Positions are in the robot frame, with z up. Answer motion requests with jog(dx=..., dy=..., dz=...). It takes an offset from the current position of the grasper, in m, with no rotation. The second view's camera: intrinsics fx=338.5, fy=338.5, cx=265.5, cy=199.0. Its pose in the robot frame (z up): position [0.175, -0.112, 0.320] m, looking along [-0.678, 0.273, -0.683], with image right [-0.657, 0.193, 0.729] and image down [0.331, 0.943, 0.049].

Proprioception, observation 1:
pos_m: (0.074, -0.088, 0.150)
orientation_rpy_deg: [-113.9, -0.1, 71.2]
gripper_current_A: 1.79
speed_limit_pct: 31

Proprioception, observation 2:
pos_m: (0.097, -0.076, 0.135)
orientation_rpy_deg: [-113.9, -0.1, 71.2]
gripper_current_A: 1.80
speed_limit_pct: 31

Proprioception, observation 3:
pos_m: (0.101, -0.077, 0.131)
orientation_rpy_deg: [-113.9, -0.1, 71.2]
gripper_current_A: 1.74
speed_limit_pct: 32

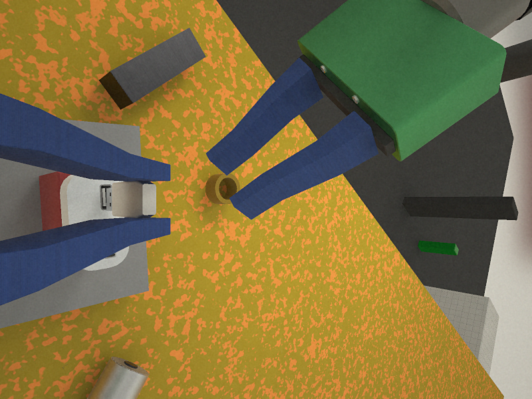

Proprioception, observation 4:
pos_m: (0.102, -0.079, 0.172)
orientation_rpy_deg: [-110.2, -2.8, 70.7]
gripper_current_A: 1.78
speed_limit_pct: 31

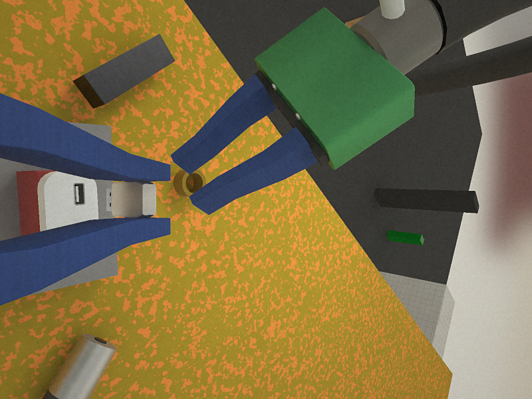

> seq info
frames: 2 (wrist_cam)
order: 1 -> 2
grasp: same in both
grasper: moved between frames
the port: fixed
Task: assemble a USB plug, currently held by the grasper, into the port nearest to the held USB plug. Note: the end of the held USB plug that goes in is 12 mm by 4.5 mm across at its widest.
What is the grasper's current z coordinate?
0.172 m

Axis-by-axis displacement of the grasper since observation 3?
(0.001, -0.002, 0.041)
